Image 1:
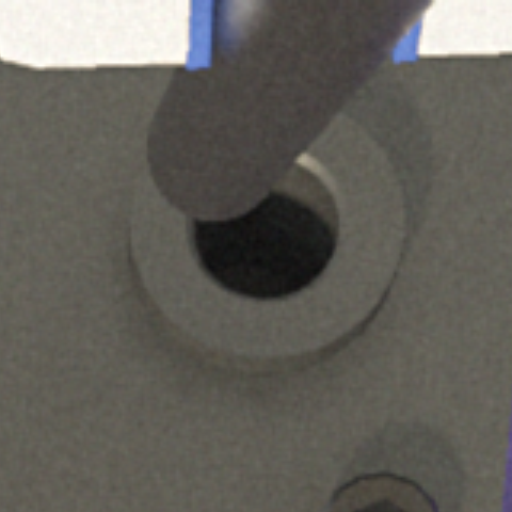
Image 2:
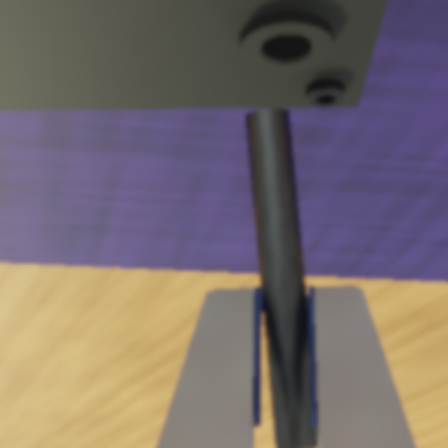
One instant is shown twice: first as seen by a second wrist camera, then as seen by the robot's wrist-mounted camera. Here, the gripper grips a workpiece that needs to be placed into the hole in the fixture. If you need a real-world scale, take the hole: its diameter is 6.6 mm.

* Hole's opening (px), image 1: [266, 223]
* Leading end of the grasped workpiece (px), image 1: [215, 146]
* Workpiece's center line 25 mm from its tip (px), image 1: [307, 6]
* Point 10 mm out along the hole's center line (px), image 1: [292, 105]
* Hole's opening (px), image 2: [287, 49]
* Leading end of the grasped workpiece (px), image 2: [267, 113]
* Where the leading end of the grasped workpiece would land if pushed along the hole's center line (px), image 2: [264, 54]
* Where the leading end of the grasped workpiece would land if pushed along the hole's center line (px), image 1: [200, 244]

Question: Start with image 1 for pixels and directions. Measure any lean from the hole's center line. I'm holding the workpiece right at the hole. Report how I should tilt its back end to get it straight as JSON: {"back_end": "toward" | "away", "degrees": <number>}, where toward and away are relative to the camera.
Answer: {"back_end": "away", "degrees": 18}

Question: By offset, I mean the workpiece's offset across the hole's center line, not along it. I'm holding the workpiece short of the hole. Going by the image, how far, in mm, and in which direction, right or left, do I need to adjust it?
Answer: 2.8 mm, right

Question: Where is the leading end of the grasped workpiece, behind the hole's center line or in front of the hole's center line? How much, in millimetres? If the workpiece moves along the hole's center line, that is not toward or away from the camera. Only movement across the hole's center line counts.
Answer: In front, 1.4 mm

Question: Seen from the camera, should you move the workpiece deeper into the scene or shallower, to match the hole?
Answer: Deeper

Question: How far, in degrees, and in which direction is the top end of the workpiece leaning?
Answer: 5° to the right
